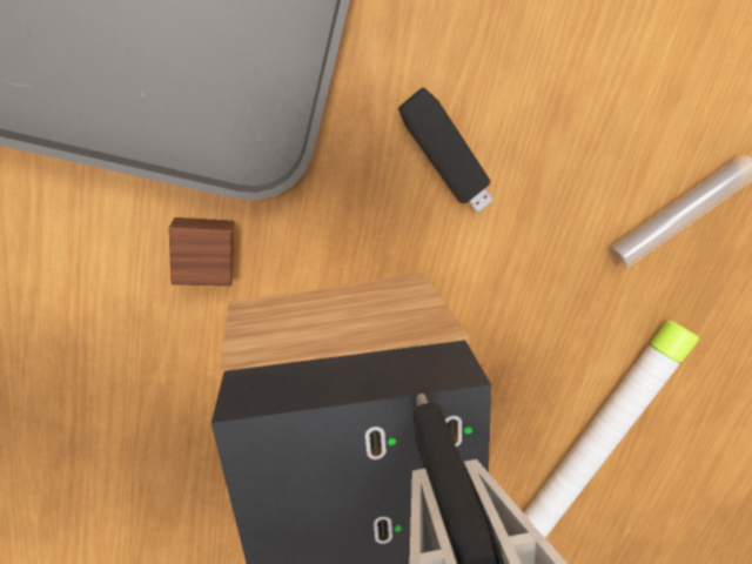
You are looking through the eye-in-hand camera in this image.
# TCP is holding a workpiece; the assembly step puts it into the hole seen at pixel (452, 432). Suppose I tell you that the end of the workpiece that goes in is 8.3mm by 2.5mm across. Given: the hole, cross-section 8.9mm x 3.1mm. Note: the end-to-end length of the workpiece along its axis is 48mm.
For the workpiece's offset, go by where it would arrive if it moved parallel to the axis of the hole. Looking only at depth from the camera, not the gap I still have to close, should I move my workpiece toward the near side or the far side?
Toward the far side.
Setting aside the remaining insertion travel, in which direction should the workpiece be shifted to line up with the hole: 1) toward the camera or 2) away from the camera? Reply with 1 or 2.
2
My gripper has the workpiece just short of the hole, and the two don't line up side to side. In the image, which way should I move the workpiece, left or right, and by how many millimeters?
Right, 5.3 mm
